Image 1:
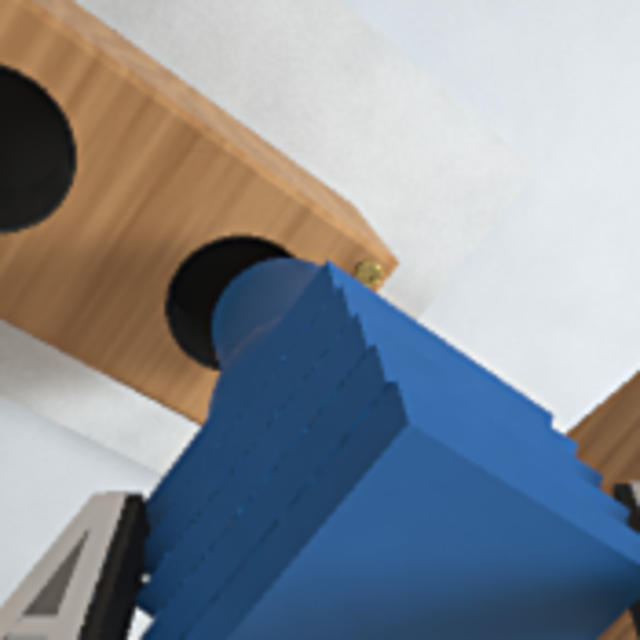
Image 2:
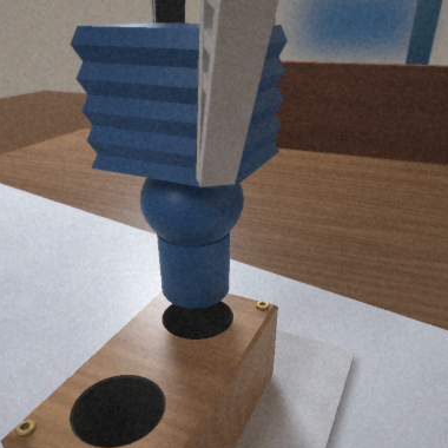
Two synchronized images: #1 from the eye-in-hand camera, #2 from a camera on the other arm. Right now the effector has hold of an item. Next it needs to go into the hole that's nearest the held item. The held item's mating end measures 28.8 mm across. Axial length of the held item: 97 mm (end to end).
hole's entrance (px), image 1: (240, 306)
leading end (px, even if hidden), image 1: (283, 324)
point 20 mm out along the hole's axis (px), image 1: (256, 347)
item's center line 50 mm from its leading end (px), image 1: (336, 451)
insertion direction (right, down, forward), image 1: [-0.24, -0.53, 0.81]
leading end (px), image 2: (195, 289)
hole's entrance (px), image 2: (197, 316)
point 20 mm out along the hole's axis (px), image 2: (196, 276)
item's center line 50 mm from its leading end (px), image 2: (191, 175)
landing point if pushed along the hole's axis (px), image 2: (196, 306)
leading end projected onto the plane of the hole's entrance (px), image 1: (275, 307)

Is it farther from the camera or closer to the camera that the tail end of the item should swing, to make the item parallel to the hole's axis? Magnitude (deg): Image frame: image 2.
farther, 1°

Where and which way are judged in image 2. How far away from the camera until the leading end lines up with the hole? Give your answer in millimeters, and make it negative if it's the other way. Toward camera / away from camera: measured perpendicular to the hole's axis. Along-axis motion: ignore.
-7
